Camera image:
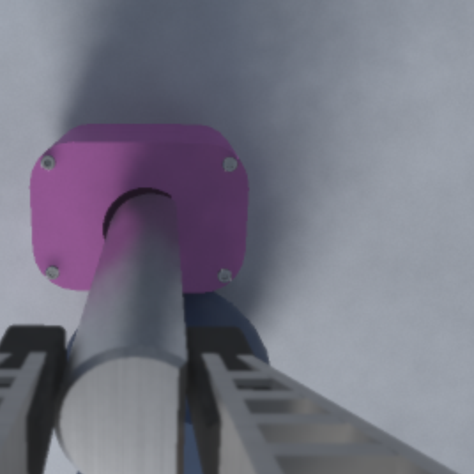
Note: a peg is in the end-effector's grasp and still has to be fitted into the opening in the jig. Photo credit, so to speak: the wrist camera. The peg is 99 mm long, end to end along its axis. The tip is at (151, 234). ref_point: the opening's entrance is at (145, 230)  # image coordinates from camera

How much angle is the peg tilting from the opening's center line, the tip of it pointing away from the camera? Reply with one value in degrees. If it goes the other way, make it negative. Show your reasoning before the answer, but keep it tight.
If it were straight, the peg would be seen about 15° from end-on
It's seen about 15° from end-on
Its tail end leans 15 - 15 = 0°
Final answer: 0
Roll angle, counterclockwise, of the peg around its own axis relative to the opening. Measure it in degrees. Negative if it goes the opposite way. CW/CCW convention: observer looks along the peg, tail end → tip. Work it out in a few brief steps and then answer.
Across its tip, its midline runs from (122, 233) to (180, 234)
Matched to the opening, that would run from (122, 233) to (180, 234)
So it's rolled about 0°
Final answer: 0
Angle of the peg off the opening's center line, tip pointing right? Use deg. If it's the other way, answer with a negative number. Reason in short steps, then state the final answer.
Tip at (151, 234)
50 mm back along its center line: (146, 298)
If it were straight, that would be at (146, 298)
The difference has a component of 0.0 px left
At about 4.84 px/mm, that's 0.0 / 4.84 = 0.0 mm
Its tail end leans asin(0.0 / 50) = 0° that way
Final answer: 0
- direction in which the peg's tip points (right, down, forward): [0.05, -0.32, 0.95]
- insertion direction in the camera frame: [0.05, -0.32, 0.95]
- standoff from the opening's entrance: 0.2 mm
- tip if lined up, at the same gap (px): (145, 230)
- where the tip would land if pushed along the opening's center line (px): (151, 234)
